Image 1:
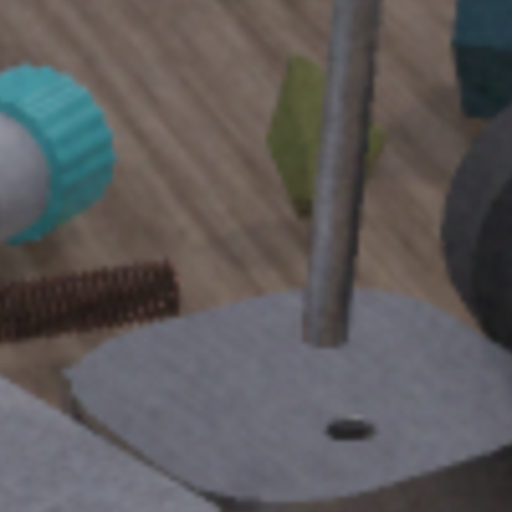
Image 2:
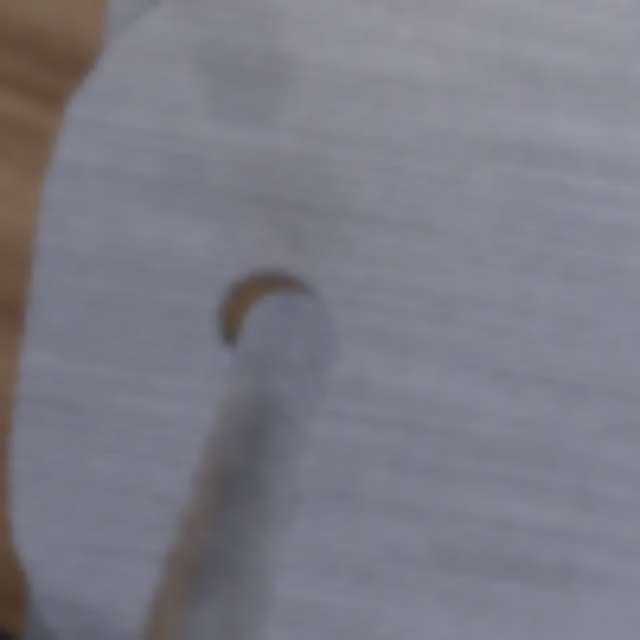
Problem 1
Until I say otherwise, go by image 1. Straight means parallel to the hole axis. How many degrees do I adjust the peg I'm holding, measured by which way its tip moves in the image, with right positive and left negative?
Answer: 5°
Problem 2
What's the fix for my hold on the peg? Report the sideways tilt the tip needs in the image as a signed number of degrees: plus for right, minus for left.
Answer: 5°
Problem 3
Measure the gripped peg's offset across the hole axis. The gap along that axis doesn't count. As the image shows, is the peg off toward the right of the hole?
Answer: No
